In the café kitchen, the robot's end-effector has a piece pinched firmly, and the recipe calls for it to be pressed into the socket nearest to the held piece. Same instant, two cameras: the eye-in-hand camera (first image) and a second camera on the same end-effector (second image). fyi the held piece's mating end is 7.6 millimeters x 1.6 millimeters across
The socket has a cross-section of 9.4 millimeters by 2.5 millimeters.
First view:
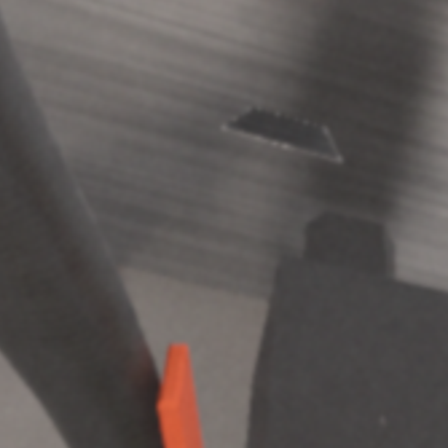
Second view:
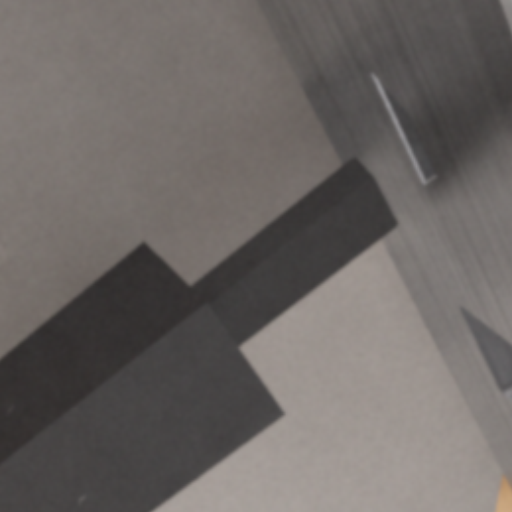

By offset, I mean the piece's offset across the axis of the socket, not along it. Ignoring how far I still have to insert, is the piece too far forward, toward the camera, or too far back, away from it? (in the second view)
It's too far back.
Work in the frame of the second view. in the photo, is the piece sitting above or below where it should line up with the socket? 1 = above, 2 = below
2
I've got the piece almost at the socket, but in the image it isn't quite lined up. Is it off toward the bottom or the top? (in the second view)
bottom
